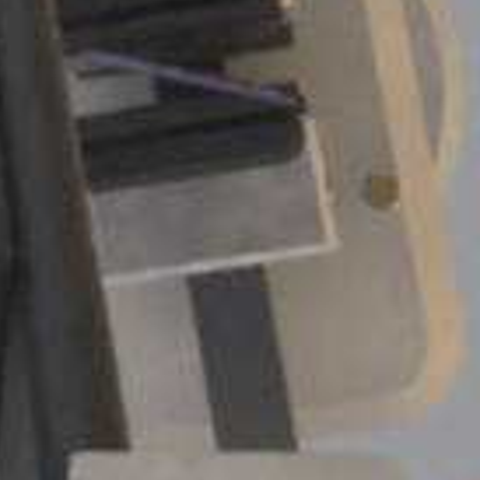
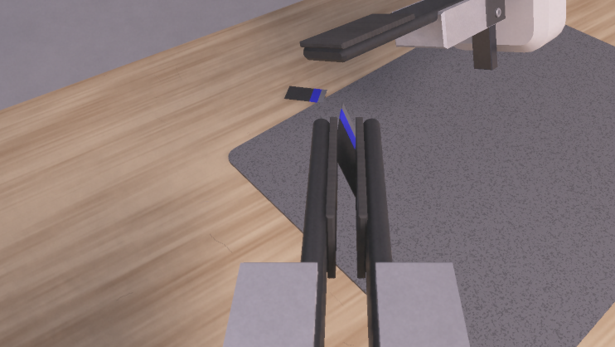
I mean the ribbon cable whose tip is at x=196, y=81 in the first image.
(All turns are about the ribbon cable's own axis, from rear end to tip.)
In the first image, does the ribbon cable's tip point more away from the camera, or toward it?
toward
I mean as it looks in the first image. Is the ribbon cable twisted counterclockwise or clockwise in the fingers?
clockwise
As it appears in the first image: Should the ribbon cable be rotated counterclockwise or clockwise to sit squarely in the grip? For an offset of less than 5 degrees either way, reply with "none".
counterclockwise
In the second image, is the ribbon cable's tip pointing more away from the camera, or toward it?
away
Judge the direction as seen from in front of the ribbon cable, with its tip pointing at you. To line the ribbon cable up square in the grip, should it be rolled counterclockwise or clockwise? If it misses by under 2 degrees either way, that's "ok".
counterclockwise
